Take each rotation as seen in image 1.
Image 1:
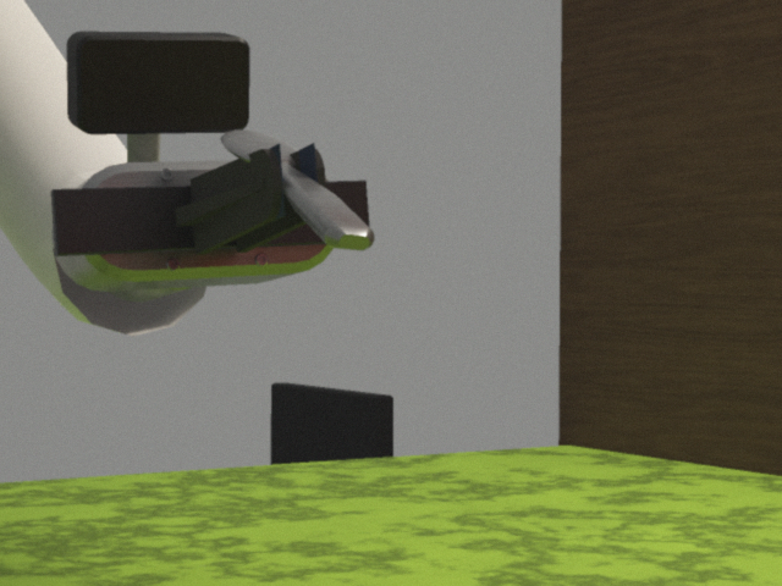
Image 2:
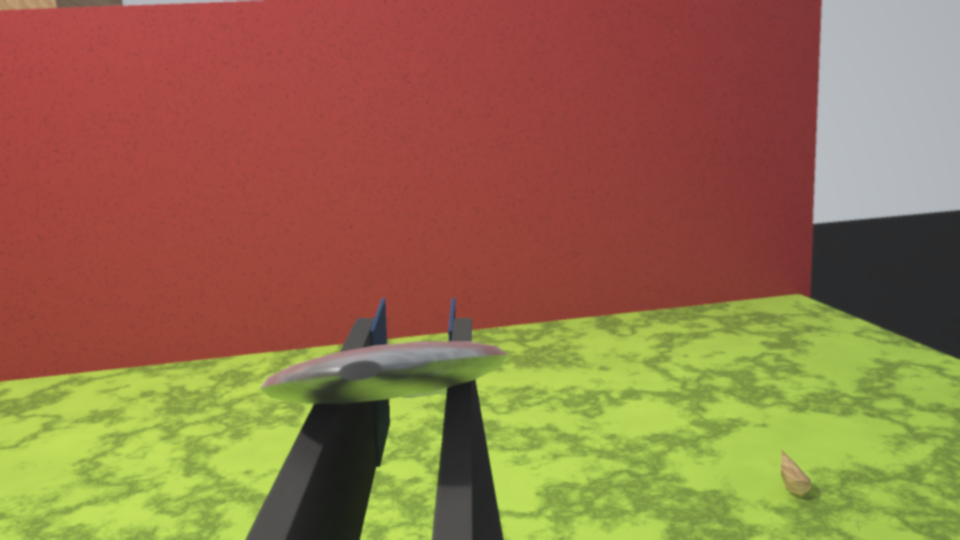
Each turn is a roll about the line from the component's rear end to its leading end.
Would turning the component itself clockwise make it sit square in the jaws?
no
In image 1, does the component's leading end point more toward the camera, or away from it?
toward
